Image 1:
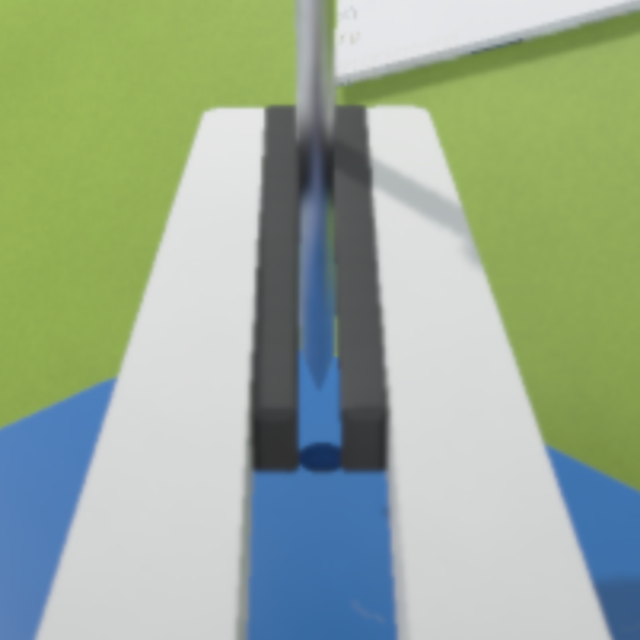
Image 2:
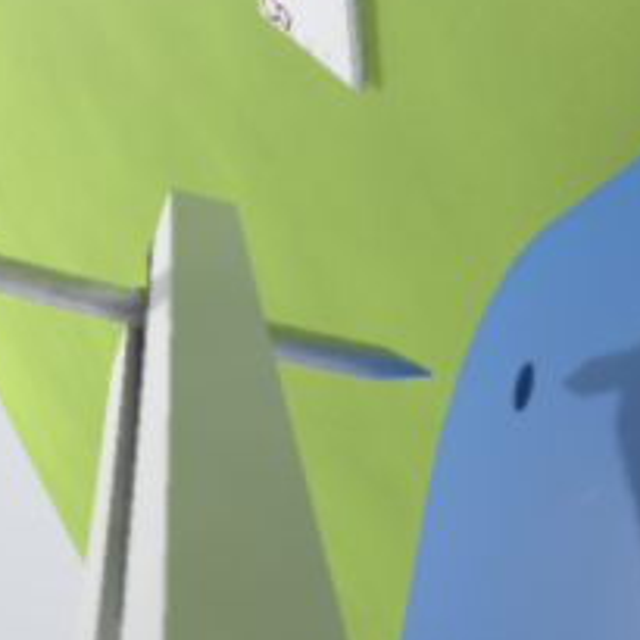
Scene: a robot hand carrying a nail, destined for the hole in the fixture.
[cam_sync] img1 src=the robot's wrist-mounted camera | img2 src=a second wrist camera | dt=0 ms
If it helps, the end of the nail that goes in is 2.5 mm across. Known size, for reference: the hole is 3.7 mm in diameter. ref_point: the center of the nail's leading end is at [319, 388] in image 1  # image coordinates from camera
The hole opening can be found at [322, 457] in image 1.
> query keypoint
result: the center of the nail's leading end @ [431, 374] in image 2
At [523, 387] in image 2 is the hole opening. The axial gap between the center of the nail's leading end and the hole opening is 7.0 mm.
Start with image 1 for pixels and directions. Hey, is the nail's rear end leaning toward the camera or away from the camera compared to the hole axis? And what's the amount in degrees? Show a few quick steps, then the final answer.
Tip at [319, 388]
30 mm back along its center line: [315, 15]
If it were straight, that would be at [314, 9]
The difference has a component of 5.0 px toward the camera
At about 6.13 px/mm, that's 5.0 / 6.13 = 0.8 mm
Its rear end leans asin(0.8 / 30) = 2° that way, so its tip points away from the camera
So: 2 degrees toward
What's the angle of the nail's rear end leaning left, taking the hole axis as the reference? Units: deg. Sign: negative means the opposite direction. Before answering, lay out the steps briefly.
Tip at [319, 388]
30 mm back along its center line: [315, 15]
If it were straight, that would be at [314, 9]
The difference has a component of 0.1 px right
At about 15.81 px/mm, that's 0.1 / 15.81 = 0.0 mm
Its rear end leans asin(0.0 / 30) = 0° that way
So: 0
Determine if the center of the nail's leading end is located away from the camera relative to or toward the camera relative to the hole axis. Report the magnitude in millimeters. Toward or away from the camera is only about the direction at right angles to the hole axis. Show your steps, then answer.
Image 1: tip at [319, 388], hole at [322, 457]
Image 2: tip at [431, 374], hole at [523, 387]
Let g be the gap along the axis, d the offset away from image 1's camera, and s the offset to the right in image 1
s ≈ -0.2 mm
In image 1 it looks 5.1 mm out along the axis: 0.77 g + 0.63 d = 5.1
In image 2 it looks 0.4 mm across the axis (down is positive): -0.48 d - 0.88 s = 0.4
Solving: g = 7.0 mm, d = -0.5 mm
So: 0.5 mm toward
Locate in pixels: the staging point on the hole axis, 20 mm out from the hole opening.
[319, 233]
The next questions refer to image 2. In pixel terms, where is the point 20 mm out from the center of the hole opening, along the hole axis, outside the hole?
[252, 326]
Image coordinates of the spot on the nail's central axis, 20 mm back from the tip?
[152, 312]
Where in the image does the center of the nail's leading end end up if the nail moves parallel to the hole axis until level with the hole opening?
[524, 393]
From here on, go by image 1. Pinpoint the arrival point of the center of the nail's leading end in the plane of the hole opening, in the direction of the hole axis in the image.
[320, 462]
